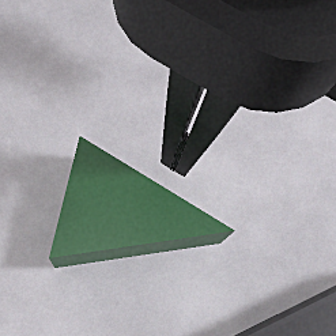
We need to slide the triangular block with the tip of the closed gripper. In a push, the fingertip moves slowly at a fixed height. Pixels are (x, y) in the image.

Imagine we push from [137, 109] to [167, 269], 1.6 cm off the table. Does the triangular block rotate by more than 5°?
Yes.
